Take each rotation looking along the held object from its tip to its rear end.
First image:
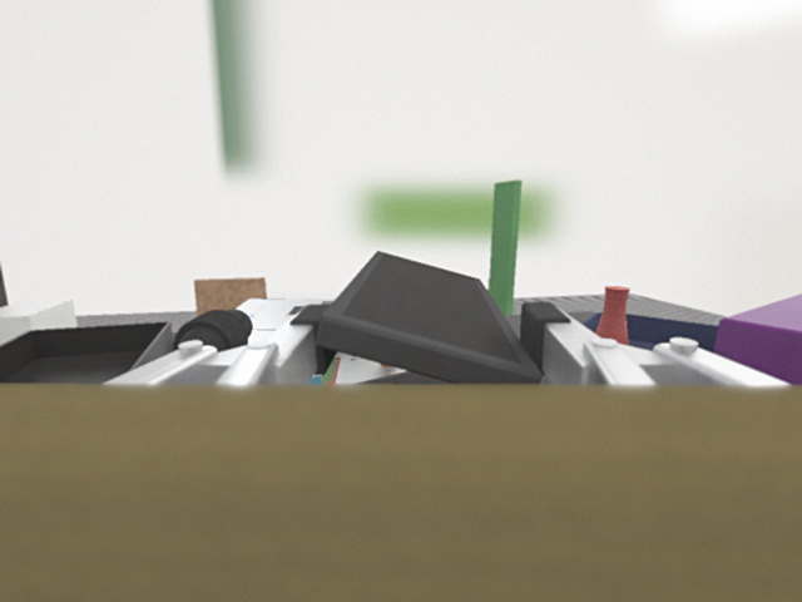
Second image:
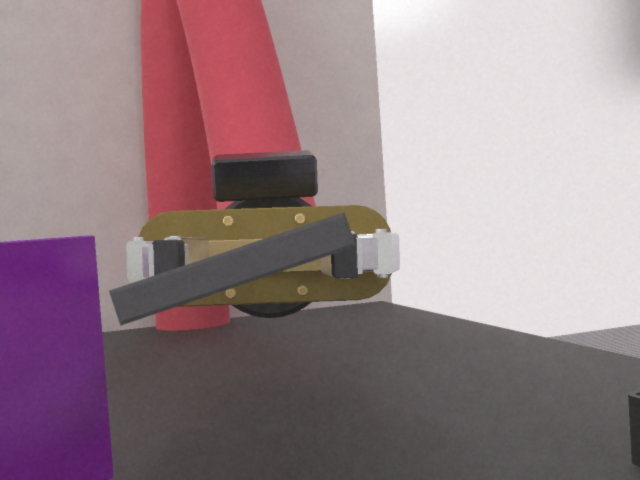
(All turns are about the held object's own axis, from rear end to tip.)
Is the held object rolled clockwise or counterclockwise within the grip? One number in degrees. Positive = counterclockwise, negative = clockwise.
+17
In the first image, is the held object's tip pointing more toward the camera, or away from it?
Away
